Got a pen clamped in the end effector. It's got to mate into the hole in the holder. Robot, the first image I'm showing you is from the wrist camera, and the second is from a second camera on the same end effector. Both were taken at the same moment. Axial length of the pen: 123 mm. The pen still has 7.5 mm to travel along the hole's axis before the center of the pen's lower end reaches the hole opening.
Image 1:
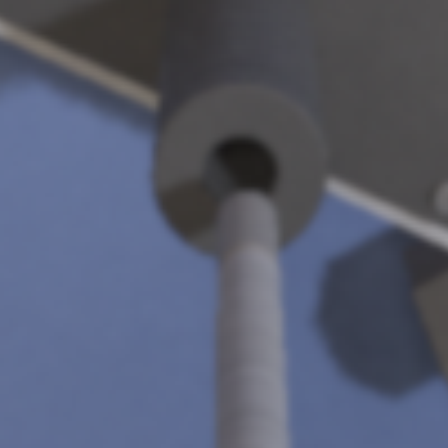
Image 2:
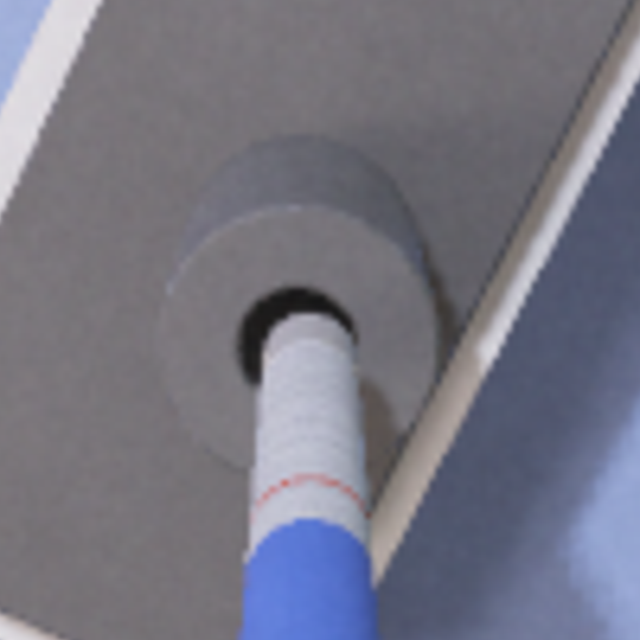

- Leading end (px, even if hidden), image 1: (246,216)
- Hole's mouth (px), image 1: (239,174)
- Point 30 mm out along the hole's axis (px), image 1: (241,332)
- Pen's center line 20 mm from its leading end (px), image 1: (248,325)
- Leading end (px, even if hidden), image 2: (309,357)
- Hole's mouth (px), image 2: (298,348)
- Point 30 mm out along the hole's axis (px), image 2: (296,432)
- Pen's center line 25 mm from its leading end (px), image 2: (309,428)
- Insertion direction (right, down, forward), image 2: [-0.03, -0.27, 0.96]
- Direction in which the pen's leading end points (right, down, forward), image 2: [-0.03, -0.27, 0.96]
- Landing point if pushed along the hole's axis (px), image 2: (309,338)
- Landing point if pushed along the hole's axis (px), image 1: (246,181)
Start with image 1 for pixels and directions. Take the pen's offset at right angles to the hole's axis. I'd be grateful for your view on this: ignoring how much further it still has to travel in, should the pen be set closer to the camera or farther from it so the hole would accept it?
closer
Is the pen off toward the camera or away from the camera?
away from the camera
